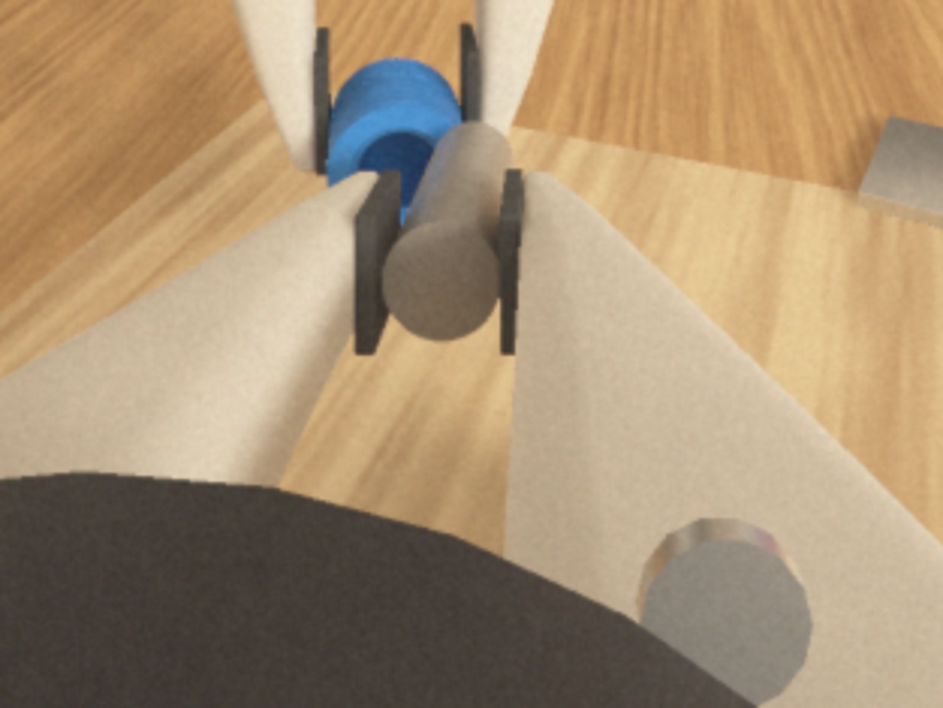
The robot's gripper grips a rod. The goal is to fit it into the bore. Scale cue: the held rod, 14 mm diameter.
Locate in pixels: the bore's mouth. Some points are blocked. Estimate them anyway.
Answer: (399, 174)
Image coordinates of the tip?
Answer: (473, 162)
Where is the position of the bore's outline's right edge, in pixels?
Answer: (439, 167)
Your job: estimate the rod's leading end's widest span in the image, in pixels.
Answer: 81 px
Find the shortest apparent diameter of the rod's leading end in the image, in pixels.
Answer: 80 px
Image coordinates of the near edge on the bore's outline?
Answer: (393, 136)
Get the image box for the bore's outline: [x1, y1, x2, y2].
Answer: [357, 136, 439, 211]
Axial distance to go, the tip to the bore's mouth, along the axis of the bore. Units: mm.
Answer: 2.0 mm
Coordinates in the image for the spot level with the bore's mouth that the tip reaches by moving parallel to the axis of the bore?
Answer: (472, 157)
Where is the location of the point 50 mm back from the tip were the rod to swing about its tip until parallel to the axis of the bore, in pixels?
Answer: (509, 335)
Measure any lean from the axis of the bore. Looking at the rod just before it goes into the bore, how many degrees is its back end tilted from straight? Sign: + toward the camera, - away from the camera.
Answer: +14°
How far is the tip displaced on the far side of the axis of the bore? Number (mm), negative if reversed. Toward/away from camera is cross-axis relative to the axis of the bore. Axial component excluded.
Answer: -0.9
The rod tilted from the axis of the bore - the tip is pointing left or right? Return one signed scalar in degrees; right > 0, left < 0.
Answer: 7
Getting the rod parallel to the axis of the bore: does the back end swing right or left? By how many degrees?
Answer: right, 7°
